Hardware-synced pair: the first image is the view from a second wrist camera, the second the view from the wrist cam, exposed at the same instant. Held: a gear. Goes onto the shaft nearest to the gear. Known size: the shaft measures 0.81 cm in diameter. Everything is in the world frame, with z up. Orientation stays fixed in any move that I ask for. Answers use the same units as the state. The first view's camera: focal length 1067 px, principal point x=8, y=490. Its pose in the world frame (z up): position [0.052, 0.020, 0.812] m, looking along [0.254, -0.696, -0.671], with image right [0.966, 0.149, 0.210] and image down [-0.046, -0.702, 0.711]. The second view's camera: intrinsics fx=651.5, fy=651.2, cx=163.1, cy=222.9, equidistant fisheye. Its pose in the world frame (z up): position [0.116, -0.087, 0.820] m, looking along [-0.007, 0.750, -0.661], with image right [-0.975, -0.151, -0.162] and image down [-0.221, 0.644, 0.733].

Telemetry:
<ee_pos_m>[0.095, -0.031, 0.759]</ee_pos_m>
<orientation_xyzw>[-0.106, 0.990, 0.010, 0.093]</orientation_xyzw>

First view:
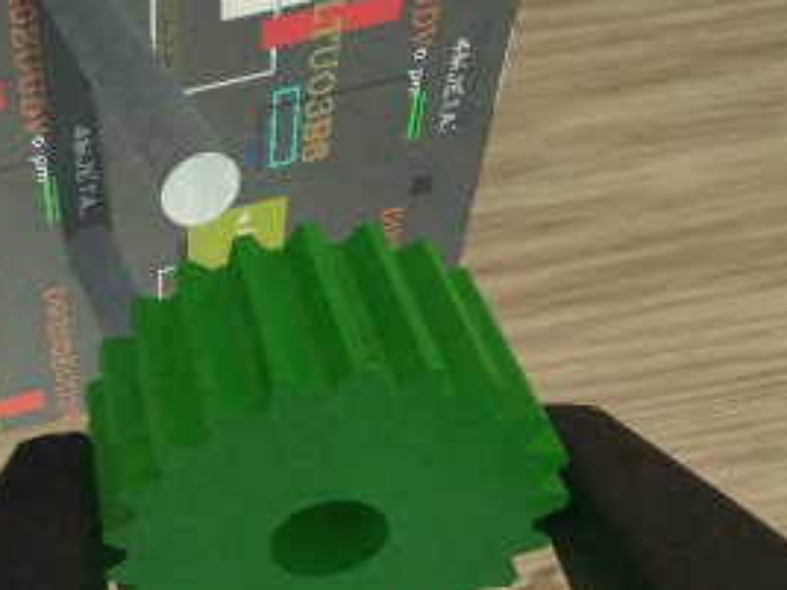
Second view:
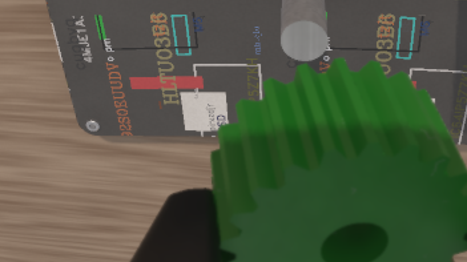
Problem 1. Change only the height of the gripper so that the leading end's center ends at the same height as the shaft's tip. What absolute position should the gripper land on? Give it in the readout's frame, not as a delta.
[0.095, -0.031, 0.729]
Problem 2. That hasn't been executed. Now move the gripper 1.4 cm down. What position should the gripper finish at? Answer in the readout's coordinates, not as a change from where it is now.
[0.095, -0.031, 0.745]
